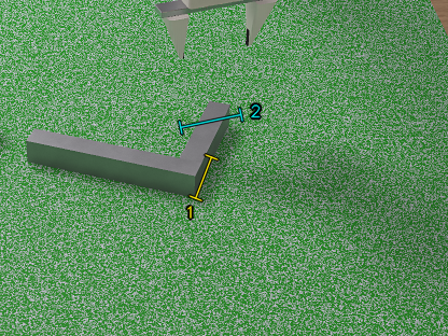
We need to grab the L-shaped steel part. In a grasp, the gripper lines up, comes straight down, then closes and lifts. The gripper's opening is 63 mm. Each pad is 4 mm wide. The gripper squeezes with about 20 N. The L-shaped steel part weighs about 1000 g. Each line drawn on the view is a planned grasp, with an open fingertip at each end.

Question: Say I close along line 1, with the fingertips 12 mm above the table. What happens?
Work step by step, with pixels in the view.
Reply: Open fingertips: [195, 198] and [211, 157]
Way in: a finger hits the L-shaped steel part at [210, 144].
Answer: A finger hits the L-shaped steel part on the way in.
